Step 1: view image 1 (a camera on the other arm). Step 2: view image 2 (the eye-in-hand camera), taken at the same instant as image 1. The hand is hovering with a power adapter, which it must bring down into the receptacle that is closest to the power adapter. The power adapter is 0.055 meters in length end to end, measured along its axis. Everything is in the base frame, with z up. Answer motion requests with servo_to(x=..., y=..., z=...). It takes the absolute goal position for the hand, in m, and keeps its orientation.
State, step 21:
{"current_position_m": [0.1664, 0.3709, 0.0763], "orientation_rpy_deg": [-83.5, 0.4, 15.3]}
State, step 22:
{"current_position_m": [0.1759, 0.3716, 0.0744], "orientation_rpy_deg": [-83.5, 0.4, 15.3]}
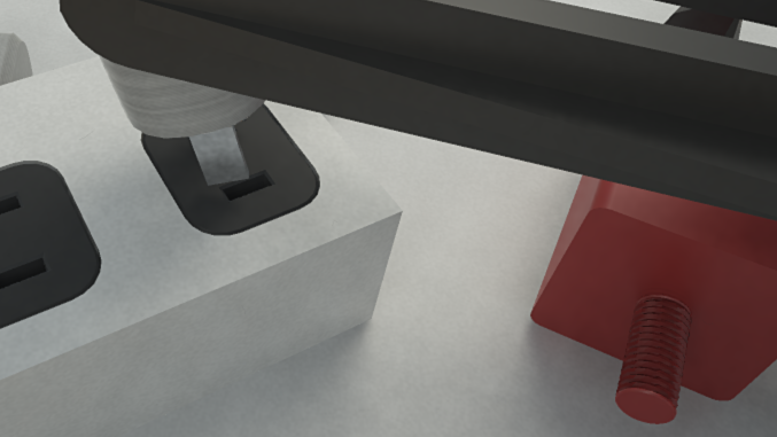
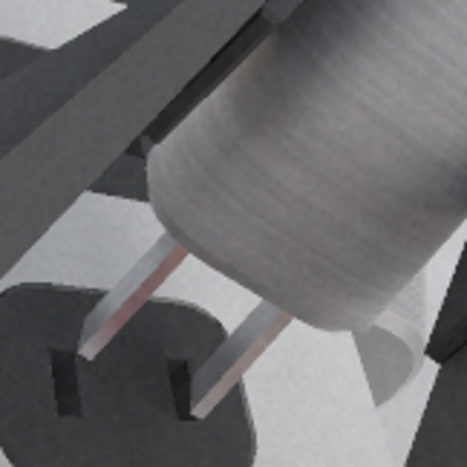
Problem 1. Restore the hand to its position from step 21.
servo_to(x=0.1664, y=0.3709, z=0.0763)

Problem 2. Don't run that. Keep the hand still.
servo_to(x=0.1759, y=0.3716, z=0.0744)
